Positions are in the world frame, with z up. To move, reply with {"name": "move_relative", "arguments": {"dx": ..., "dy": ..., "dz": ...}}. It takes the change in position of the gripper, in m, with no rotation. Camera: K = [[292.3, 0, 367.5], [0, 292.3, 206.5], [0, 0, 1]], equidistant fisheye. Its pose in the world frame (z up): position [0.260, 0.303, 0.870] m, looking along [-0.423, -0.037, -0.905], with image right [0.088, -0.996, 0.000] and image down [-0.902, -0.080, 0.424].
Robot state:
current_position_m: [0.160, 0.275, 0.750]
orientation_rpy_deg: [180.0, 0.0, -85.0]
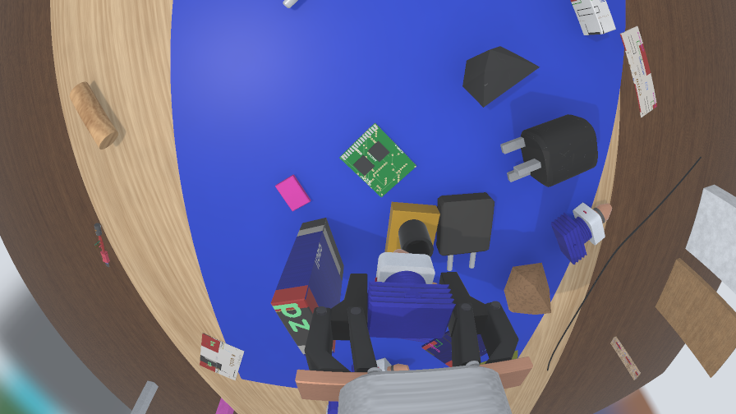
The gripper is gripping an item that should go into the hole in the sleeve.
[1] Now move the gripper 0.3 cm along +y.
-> {"name": "move_relative", "arguments": {"dx": 0.000, "dy": 0.003, "dz": 0.000}}
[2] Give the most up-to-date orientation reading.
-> [180.0, 0.0, -85.0]
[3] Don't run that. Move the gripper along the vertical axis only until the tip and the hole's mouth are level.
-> {"name": "move_relative", "arguments": {"dx": 0.000, "dy": 0.000, "dz": -0.003}}
